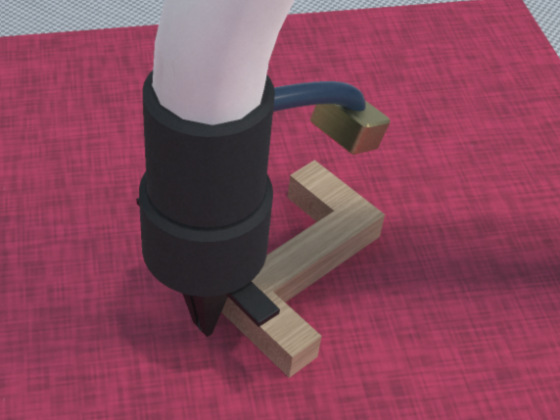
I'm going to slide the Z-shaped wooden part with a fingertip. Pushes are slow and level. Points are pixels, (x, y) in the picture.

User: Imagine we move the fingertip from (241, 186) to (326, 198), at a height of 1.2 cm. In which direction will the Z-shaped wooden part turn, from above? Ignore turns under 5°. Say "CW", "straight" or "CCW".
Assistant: CW
